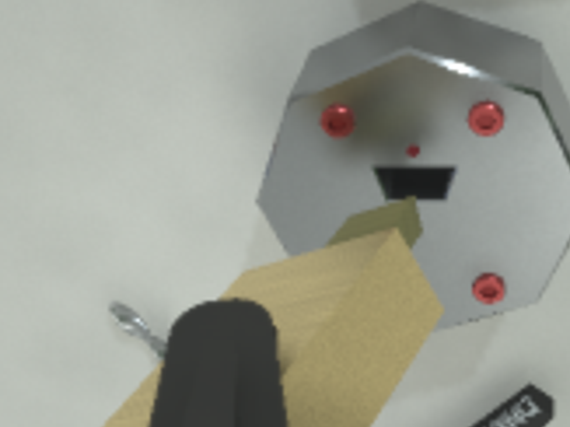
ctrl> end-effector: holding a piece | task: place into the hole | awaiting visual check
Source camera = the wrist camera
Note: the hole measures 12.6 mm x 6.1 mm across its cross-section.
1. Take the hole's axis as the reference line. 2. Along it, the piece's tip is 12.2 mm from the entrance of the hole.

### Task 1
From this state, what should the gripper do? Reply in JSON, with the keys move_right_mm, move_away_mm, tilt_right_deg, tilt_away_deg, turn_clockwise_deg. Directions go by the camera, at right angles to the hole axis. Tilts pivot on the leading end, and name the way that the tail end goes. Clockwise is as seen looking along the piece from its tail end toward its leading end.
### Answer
{"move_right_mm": 2.3, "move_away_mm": 0.4, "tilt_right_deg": 16, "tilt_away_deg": -5, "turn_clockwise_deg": 27}

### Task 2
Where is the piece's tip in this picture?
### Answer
[391, 220]

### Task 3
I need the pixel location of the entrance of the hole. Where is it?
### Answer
[415, 184]

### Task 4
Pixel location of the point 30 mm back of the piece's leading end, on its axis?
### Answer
[298, 341]

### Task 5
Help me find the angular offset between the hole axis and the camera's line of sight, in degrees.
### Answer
31°

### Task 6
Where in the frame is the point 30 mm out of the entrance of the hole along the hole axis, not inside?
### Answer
[392, 296]

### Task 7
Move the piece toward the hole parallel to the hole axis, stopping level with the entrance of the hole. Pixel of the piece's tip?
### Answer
[401, 179]

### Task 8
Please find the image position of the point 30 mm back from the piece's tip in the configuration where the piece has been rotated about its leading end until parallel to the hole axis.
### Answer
[362, 348]

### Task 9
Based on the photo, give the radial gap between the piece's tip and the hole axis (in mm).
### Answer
2 mm
